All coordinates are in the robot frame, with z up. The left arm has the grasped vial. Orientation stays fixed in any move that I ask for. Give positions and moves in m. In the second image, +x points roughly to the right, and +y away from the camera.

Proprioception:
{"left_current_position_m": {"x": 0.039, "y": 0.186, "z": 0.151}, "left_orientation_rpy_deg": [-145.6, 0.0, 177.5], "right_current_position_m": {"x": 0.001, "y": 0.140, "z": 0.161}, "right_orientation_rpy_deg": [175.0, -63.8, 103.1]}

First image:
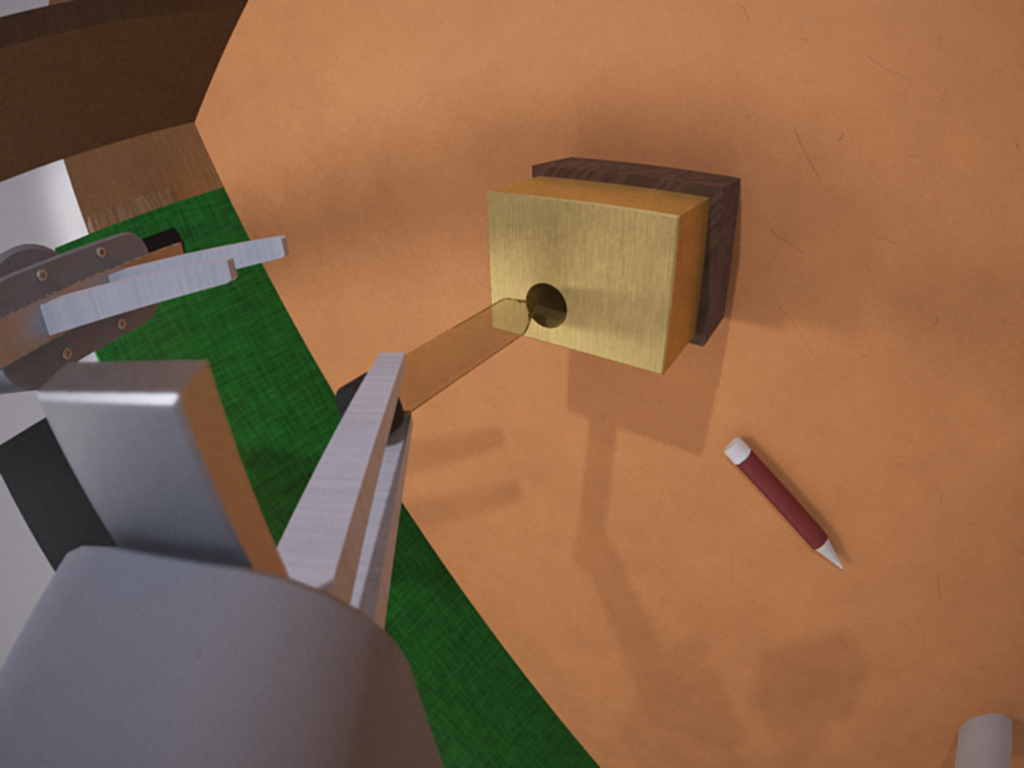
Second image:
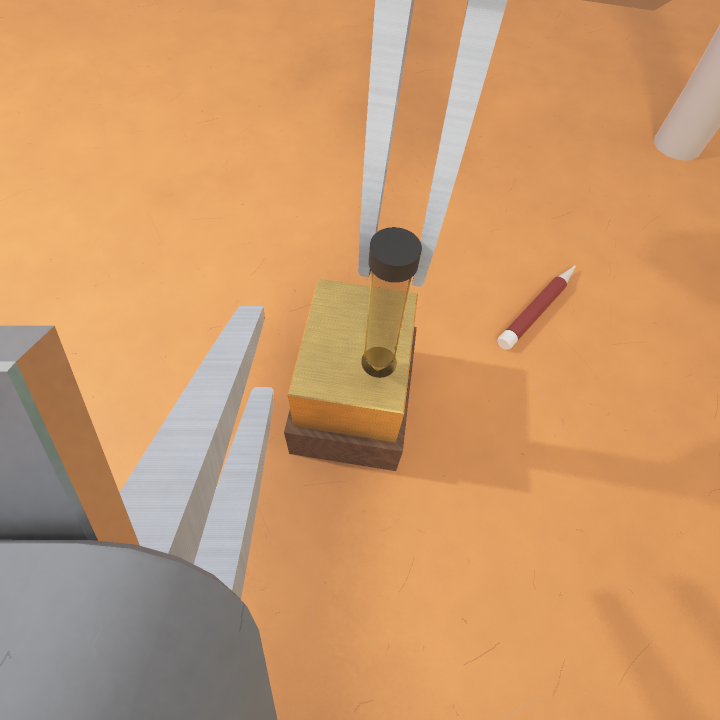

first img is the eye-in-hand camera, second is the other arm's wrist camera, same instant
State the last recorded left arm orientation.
[-145.6, 0.0, 177.5]

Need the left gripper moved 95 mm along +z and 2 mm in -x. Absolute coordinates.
{"x": 0.037, "y": 0.186, "z": 0.246}

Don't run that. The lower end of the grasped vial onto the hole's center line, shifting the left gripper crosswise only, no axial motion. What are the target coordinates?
{"x": 0.039, "y": 0.191, "z": 0.151}
